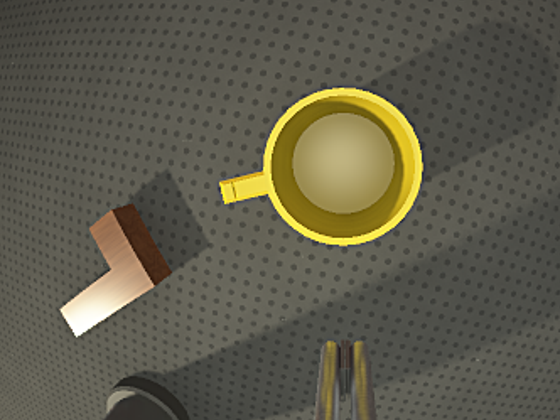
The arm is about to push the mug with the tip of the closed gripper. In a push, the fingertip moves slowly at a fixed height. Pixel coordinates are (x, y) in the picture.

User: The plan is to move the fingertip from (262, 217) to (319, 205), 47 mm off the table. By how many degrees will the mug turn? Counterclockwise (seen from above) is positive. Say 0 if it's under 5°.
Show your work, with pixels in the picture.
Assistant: In the picture, it goes mostly right.
The center of mass is at (333, 166).
The push's line passes below the center of mass.
Pushing right, below the center of mass, turns it counterclockwise.
Answer: 24
